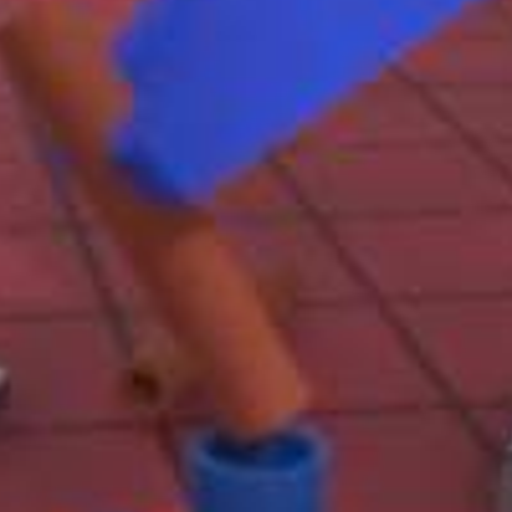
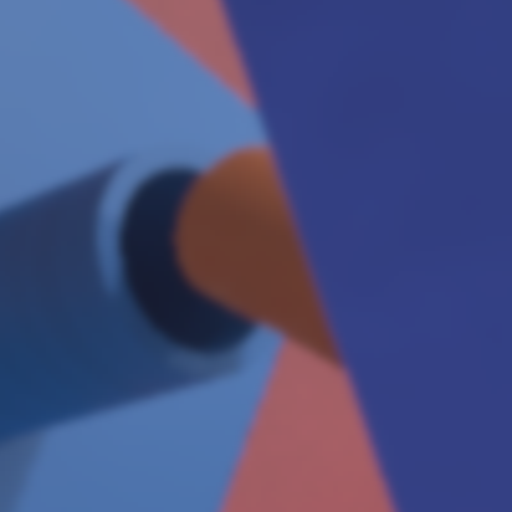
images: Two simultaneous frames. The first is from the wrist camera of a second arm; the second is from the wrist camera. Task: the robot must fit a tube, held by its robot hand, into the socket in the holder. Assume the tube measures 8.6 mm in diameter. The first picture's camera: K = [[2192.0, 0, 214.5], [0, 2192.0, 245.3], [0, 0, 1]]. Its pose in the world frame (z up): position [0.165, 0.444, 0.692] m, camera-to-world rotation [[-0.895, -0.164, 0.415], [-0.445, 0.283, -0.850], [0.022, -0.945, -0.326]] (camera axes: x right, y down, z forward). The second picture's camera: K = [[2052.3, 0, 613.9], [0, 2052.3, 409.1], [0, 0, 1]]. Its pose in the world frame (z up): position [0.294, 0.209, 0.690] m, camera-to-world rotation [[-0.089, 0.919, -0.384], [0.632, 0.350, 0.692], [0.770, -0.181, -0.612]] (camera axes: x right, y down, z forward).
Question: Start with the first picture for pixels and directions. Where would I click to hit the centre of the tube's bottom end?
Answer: [272, 415]
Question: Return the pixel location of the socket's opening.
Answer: [259, 448]
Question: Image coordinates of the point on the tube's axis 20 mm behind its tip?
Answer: [165, 238]
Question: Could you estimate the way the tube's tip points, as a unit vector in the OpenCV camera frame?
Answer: [0.50, 0.84, 0.20]
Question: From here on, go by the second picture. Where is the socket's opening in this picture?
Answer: [197, 260]
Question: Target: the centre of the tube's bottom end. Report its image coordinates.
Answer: [245, 223]
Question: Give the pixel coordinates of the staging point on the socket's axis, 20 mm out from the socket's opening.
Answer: [463, 167]
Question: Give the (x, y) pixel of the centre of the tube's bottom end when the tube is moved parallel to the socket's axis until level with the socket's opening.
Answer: [200, 238]
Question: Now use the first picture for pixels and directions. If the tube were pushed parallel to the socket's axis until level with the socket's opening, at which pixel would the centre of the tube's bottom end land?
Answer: [271, 451]
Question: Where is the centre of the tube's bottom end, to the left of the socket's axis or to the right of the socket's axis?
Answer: Right
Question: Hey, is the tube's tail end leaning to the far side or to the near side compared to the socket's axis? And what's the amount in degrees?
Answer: Far side, 4.8°
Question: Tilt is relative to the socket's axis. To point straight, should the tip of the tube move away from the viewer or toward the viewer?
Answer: away
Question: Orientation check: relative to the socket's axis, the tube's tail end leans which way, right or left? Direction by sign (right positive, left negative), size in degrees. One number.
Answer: -31.8
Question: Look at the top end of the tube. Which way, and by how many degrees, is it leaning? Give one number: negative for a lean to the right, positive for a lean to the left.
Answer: +31.8°
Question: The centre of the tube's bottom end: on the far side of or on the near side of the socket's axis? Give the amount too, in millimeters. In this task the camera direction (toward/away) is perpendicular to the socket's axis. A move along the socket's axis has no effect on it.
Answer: Near side, 0.5 mm
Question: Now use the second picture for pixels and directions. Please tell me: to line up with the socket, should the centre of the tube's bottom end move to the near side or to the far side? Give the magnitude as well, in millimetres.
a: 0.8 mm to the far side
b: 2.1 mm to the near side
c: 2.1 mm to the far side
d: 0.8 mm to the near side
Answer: d
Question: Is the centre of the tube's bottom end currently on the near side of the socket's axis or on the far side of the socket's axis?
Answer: Far side
